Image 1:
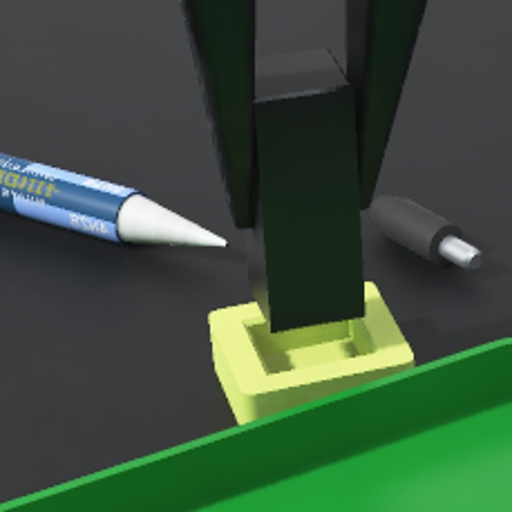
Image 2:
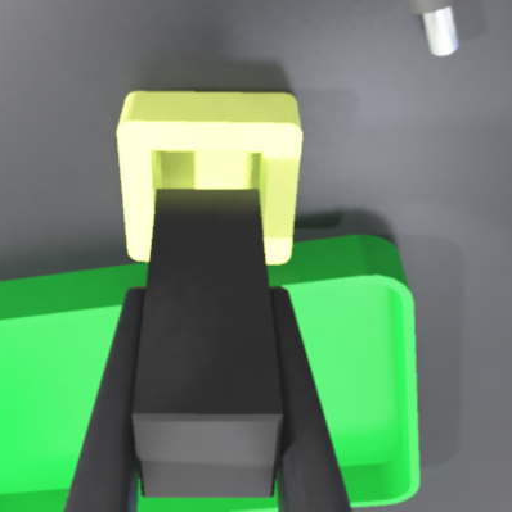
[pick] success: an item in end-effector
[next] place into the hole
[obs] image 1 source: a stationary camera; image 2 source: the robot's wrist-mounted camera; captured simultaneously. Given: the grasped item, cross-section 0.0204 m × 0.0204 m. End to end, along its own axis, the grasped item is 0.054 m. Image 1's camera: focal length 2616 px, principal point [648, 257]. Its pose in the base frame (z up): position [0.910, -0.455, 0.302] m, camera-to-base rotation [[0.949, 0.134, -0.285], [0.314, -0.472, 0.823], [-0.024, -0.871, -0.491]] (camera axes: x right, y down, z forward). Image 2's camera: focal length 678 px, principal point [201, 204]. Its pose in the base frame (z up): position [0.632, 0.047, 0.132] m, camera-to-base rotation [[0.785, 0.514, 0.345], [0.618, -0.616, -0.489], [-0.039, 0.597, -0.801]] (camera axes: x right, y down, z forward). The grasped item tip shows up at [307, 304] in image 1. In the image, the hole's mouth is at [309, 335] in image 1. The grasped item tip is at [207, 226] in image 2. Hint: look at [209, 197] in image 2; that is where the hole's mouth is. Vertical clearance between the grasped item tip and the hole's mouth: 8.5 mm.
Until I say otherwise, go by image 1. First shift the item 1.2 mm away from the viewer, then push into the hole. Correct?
Yes. It's already straight, so go ahead.

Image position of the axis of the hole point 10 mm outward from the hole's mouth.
[305, 295]

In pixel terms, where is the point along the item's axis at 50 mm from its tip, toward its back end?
[293, 91]

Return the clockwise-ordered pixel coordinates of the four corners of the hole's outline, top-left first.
[247, 321], [347, 301], [373, 350], [270, 371]

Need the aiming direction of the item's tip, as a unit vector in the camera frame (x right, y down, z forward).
[-0.01, 0.88, 0.48]

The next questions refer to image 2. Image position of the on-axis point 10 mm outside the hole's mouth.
[207, 226]

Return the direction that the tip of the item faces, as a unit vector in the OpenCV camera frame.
[0.01, -0.60, 0.80]

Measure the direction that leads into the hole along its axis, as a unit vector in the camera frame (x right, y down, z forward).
[0.04, -0.60, 0.80]

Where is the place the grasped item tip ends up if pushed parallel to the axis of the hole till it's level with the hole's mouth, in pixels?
[208, 202]

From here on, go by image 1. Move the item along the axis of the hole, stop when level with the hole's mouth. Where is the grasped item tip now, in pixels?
[310, 338]

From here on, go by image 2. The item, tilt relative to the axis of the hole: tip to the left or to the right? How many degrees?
Left, 2°

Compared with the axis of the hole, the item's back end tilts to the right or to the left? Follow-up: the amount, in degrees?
Right, 2°
